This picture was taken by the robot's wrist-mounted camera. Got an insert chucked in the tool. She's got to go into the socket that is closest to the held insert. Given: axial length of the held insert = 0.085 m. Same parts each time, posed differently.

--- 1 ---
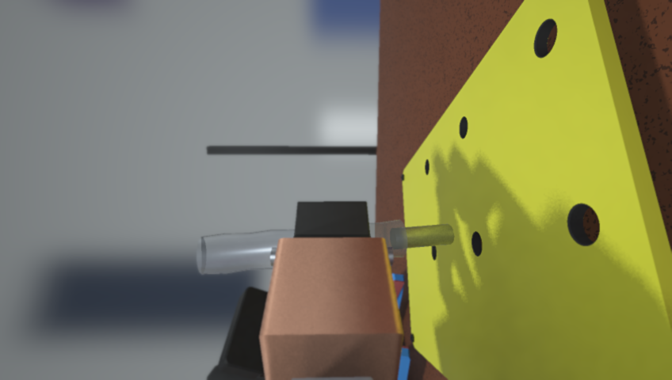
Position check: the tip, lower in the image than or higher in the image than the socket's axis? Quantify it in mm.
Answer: higher, 3.6 mm
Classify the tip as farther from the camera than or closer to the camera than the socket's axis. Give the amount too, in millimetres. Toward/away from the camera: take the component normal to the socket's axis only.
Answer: closer, 3.8 mm
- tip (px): [449, 234]
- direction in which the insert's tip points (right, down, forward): [0.99, -0.05, 0.16]

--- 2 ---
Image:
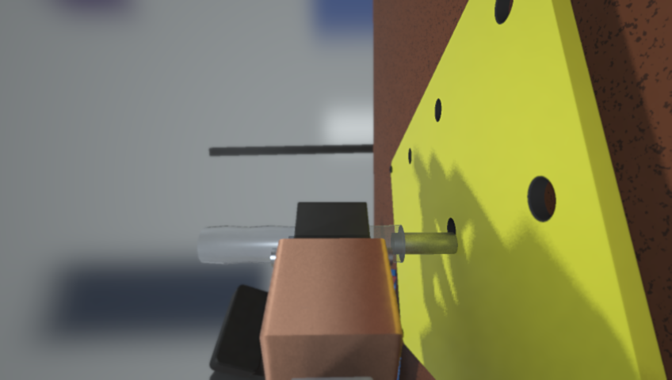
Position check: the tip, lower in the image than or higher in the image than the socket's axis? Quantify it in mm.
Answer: lower, 4.4 mm
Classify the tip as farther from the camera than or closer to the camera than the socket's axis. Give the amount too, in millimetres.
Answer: closer, 2.3 mm
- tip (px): [453, 243]
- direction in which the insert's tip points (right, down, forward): [1.00, 0.00, 0.03]
